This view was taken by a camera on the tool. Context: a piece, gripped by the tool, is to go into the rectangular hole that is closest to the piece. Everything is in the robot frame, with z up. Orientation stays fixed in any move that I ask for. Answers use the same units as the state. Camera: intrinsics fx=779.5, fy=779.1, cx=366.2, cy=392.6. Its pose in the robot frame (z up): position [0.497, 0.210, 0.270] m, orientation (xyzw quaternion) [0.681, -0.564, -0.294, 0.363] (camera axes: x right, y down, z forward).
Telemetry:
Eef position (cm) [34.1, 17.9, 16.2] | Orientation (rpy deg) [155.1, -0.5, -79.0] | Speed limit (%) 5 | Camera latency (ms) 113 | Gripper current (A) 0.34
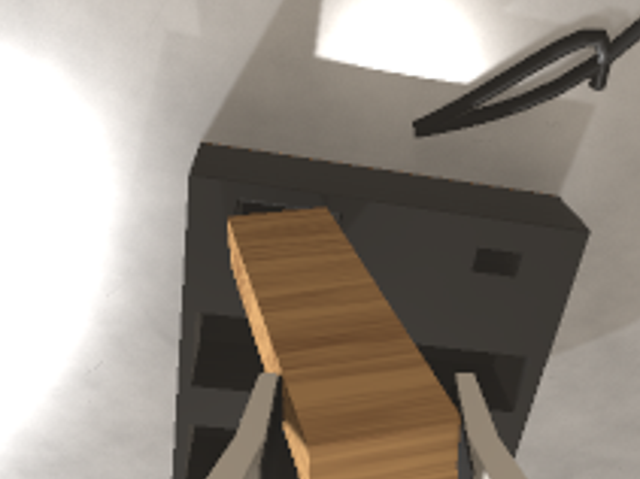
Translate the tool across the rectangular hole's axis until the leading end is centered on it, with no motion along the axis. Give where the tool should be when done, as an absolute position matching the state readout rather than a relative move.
[34.1, 17.6, 16.2]
